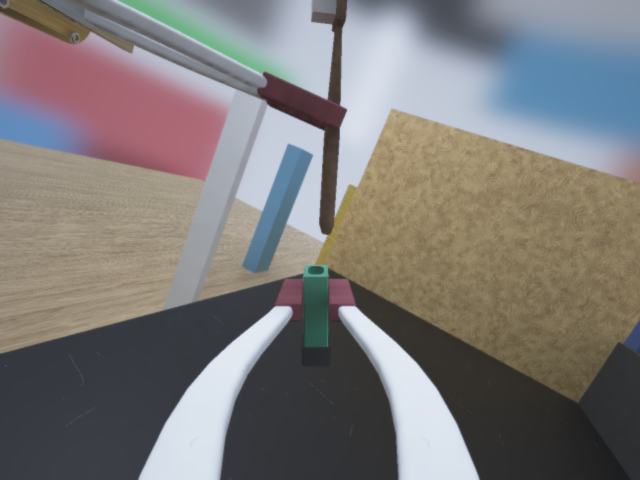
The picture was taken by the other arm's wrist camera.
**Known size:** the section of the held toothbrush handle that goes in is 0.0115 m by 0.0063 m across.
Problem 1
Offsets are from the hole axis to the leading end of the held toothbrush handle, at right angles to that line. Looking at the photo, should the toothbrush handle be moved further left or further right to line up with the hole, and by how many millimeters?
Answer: Further left, 5 mm

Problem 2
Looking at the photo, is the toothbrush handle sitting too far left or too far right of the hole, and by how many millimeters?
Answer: Too far right, 5 mm

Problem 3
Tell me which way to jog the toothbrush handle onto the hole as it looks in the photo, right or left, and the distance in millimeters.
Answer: Left, 5 millimeters

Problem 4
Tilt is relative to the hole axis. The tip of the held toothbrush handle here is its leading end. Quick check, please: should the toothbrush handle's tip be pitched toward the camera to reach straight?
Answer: No

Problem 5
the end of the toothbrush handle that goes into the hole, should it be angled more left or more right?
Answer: right

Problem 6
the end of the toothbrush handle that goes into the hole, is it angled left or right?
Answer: left

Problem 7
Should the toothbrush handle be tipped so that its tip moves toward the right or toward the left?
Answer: Its tip should move toward the right.
